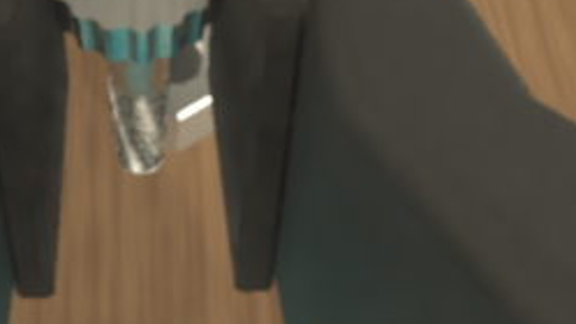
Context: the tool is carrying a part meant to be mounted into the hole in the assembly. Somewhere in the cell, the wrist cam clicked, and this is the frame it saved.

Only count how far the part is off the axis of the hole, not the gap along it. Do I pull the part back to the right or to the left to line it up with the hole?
right

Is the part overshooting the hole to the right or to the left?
left

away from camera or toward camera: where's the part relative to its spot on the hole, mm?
toward camera, 10.8 mm

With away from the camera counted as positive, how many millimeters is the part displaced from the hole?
-10.8 mm

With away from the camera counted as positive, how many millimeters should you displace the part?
10.8 mm
